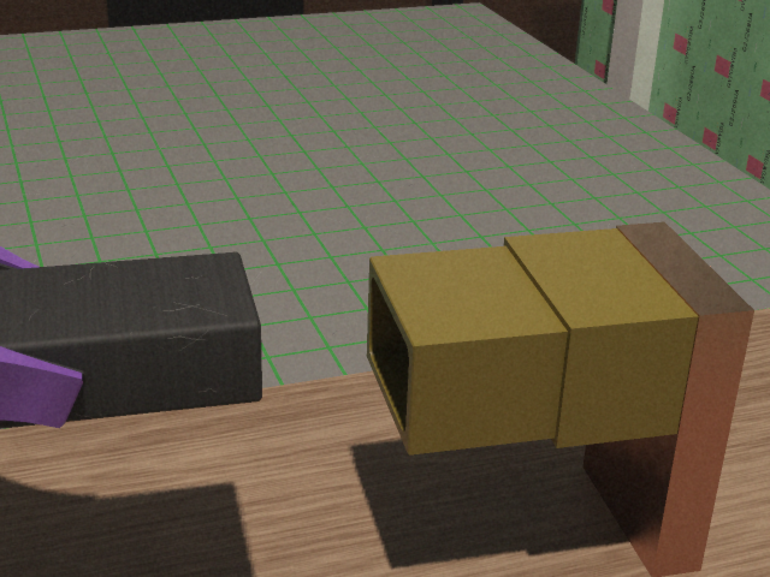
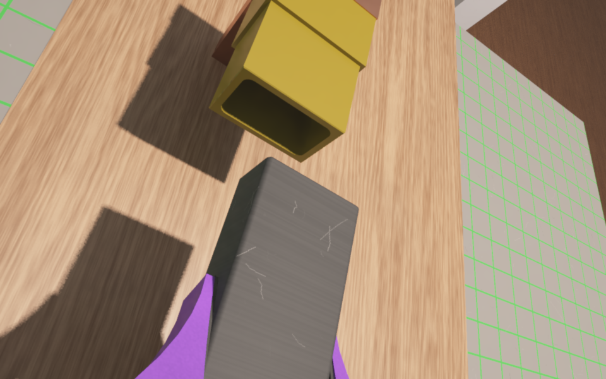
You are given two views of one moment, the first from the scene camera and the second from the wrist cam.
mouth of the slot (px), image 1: (387, 352)
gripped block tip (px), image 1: (250, 323)
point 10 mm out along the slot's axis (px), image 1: (352, 355)
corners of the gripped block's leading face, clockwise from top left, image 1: (240, 253), (261, 324), (262, 399), (241, 323)
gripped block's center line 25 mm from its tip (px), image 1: (152, 332)
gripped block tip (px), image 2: (299, 192)
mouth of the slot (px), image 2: (275, 120)
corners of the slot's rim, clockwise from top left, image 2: (246, 76), (334, 132), (299, 157), (218, 109)
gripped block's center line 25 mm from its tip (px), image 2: (282, 254)
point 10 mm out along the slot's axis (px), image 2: (269, 138)
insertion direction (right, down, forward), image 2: [0.22, -0.83, 0.52]
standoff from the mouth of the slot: 39.5 mm
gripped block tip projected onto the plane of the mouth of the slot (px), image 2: (320, 112)
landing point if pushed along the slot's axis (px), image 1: (399, 310)

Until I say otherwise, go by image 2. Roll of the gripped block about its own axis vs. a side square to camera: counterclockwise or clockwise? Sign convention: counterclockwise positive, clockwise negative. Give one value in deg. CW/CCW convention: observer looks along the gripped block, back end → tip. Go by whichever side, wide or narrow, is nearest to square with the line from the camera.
-26.4

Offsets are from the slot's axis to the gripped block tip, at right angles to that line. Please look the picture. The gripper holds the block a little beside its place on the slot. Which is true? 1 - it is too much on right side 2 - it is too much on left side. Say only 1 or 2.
1

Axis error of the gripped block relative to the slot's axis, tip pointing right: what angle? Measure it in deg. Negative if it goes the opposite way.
-0.1

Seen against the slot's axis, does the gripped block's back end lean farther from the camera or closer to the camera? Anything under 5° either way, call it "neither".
neither

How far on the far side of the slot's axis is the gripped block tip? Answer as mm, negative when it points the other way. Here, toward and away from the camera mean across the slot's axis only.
-13.7

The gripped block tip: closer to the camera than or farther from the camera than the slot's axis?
closer

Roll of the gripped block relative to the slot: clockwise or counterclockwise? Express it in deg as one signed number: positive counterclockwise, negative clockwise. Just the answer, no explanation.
0.0
